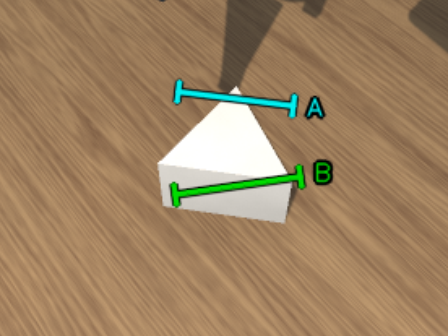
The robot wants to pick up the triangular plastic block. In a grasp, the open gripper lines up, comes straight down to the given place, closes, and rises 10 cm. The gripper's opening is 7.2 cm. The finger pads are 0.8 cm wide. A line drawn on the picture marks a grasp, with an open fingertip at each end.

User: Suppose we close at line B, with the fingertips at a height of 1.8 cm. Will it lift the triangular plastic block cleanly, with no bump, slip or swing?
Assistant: No.
